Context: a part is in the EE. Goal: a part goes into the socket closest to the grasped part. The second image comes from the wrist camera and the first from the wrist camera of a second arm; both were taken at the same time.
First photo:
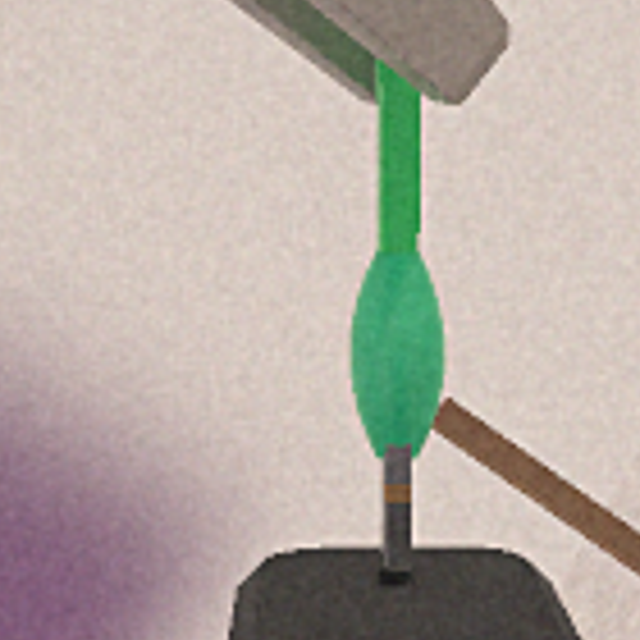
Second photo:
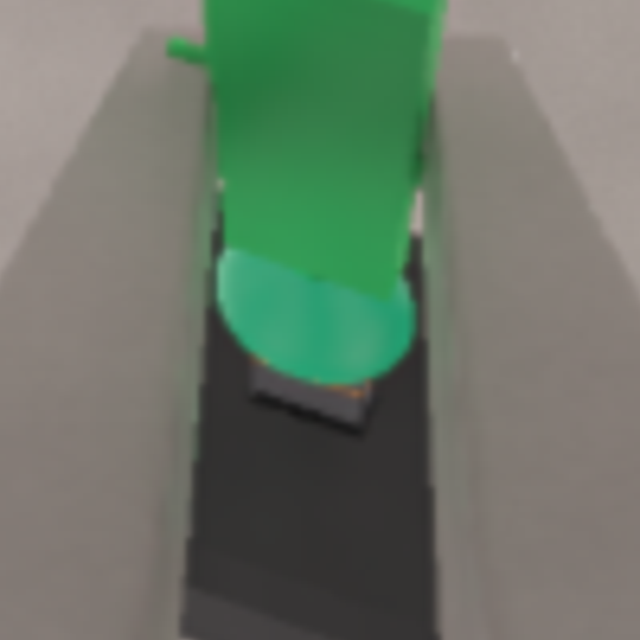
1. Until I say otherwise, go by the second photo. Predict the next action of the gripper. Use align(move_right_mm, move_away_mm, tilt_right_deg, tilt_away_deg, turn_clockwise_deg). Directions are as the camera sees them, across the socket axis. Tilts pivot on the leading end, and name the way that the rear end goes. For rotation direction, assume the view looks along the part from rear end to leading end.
align(0.0, 0.0, 0, 0, 0)

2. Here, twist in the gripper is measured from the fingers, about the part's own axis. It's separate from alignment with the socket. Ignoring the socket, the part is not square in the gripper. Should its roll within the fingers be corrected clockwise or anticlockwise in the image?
Anticlockwise

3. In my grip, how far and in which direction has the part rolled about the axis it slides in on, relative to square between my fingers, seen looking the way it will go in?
18.6° clockwise
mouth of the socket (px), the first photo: [396, 576]
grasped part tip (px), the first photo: [396, 562]
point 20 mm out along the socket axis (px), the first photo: [396, 308]
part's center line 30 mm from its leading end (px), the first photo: [397, 154]
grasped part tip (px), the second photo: [312, 392]
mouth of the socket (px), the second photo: [311, 398]
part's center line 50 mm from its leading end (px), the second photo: [322, 29]
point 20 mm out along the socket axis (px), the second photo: [314, 281]
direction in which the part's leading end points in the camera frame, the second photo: [-0.04, 0.53, 0.85]
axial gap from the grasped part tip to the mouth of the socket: 1.1 mm
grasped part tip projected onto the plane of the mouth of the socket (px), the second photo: [312, 398]
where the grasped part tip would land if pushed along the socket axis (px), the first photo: [396, 576]
